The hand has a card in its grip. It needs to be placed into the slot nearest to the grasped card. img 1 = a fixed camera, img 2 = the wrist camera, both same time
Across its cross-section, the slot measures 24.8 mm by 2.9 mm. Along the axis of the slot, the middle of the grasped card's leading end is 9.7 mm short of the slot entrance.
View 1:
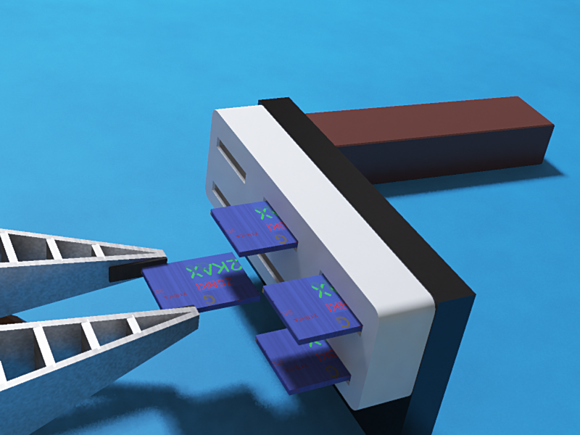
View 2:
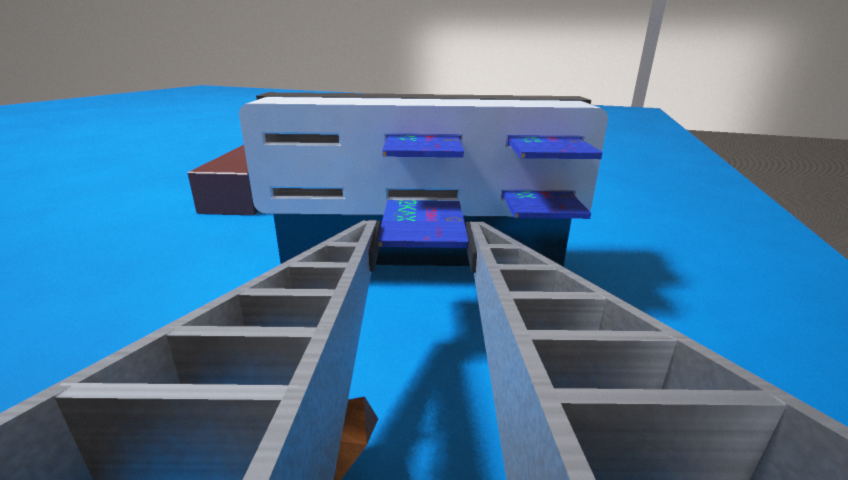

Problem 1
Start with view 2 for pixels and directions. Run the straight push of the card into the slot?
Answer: Yes. It's lined up and straight, so guide it straight in.
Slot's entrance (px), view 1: (272, 270)
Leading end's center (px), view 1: (246, 275)
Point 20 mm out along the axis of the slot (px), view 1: (216, 280)
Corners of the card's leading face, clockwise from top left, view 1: (232, 251), (261, 295), (260, 300), (231, 256)
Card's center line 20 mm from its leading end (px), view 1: (188, 286)
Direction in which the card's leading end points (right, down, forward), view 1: [0.89, -0.14, 0.43]
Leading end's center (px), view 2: (423, 203)
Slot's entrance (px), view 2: (422, 194)
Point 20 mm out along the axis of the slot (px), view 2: (422, 214)
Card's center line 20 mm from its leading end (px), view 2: (423, 226)
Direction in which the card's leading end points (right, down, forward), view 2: [0.00, -0.42, 0.91]
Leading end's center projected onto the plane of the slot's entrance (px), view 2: (423, 194)
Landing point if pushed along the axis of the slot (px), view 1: (272, 270)
